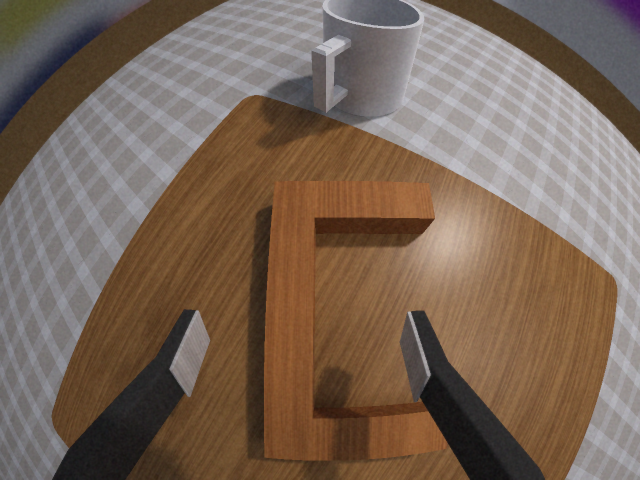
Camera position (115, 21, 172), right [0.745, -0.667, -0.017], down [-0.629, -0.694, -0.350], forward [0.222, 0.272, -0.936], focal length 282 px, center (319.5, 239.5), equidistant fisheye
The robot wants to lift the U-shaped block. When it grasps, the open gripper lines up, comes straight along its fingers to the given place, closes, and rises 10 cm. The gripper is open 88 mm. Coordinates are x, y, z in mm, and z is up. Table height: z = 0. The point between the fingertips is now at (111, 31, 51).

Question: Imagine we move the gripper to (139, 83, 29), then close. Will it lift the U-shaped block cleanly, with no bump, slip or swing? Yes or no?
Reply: Yes
